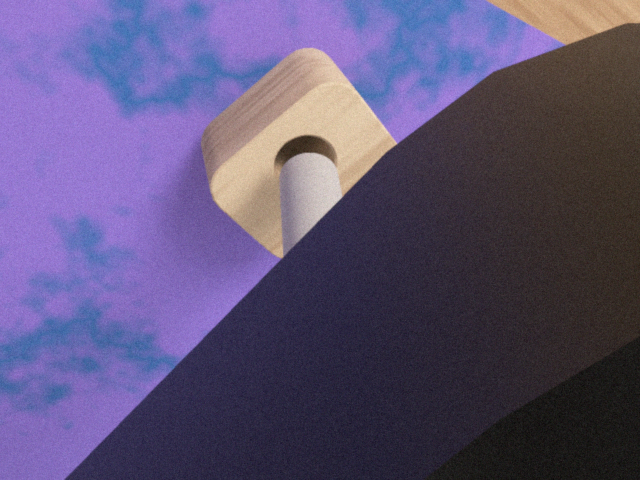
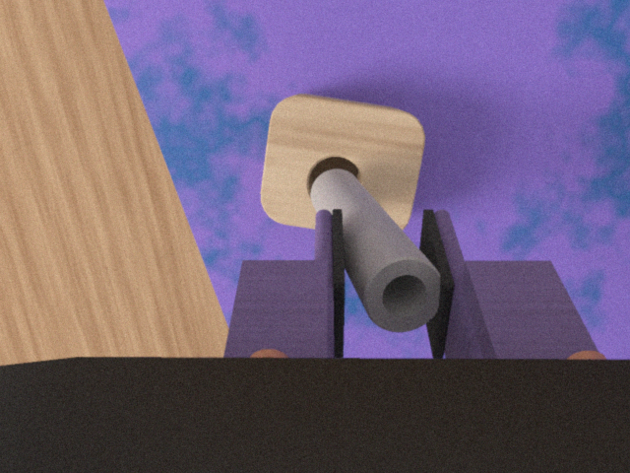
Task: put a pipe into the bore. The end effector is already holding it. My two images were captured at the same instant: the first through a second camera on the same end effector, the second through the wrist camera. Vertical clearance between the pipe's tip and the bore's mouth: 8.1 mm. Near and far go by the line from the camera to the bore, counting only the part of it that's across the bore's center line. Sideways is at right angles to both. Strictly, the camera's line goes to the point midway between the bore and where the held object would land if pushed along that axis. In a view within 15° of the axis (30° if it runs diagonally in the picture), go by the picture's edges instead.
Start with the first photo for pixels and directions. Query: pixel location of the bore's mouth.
(304, 165)

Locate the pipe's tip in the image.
(308, 178)

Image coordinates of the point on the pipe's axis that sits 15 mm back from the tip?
(313, 217)

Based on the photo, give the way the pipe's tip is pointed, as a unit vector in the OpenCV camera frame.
[-0.08, -0.62, 0.78]

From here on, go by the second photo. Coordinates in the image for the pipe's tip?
(335, 193)

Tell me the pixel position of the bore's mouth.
(335, 183)

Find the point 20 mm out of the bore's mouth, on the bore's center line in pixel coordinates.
(336, 197)

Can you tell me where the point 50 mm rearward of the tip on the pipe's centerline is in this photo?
(381, 261)

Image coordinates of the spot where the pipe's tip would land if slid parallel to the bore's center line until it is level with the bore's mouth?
(335, 188)

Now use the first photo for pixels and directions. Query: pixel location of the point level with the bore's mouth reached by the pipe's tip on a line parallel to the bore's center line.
(301, 162)

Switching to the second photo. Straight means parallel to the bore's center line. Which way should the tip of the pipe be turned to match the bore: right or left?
Right

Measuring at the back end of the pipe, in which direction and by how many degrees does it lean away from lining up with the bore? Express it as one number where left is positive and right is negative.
-9°

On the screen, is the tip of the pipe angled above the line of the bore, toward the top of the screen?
Yes

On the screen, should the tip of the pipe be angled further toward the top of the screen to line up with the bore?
No

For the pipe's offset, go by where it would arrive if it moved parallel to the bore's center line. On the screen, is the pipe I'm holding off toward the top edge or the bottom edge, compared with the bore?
bottom

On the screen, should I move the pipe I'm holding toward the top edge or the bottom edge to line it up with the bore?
top

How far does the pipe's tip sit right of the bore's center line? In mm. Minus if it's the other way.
0.0

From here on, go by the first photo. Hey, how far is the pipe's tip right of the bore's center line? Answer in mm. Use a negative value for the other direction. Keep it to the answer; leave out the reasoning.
-0.5
